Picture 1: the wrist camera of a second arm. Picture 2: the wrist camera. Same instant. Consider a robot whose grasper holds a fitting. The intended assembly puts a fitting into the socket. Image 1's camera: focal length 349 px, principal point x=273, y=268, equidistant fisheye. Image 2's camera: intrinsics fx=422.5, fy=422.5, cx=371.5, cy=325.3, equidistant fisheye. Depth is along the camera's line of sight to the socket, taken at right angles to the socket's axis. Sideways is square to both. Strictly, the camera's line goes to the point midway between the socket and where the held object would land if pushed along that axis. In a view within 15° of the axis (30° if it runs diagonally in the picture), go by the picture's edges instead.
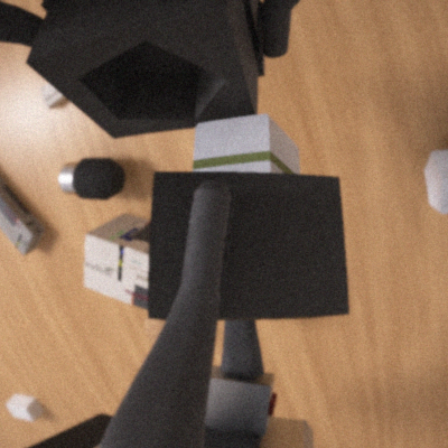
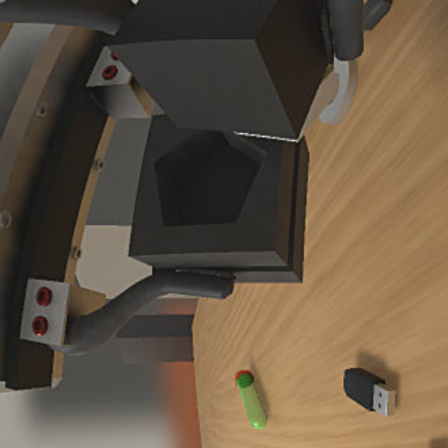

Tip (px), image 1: x=243, y=141
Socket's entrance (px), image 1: x=151, y=90
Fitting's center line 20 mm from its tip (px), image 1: x=243, y=216
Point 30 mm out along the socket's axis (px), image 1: x=135, y=224
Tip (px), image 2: x=282, y=101
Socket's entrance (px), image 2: x=204, y=174
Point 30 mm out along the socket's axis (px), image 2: x=152, y=114
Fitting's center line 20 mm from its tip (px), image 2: x=260, y=48
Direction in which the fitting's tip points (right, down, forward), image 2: [0.06, 0.11, 0.99]
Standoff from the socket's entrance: 5 mm
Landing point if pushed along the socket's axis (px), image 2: x=285, y=112
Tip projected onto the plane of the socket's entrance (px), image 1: x=243, y=124
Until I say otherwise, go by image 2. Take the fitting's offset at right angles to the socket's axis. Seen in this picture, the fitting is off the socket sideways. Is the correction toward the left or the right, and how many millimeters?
Toward the left, 26 mm
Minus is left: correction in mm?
-26 mm
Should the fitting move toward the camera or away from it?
toward
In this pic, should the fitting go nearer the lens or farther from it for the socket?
Nearer
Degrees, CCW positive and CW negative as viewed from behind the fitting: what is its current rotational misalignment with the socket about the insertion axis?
-14.2°
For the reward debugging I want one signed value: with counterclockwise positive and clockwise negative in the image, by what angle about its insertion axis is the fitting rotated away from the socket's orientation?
-14.2°
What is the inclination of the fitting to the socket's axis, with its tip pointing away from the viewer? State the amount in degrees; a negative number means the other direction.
-3.9
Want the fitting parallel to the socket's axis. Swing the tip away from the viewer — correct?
Yes
